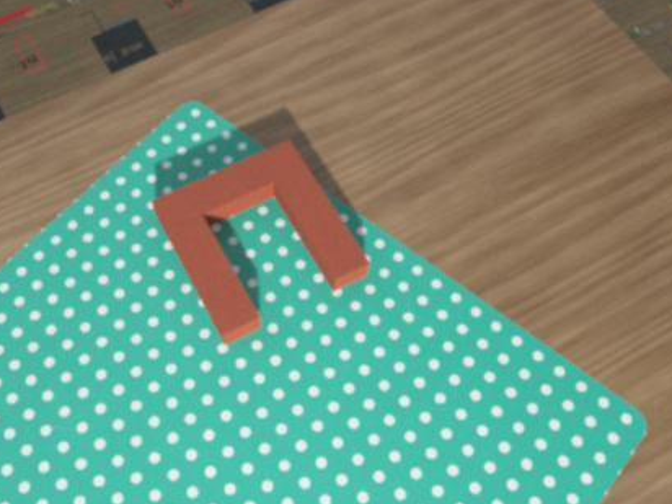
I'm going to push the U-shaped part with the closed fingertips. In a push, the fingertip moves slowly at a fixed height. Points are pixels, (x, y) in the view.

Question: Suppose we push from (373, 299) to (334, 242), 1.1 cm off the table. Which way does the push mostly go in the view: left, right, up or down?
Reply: up

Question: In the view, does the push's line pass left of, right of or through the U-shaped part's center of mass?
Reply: Right of it

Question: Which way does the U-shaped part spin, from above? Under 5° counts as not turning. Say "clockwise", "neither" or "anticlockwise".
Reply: anticlockwise
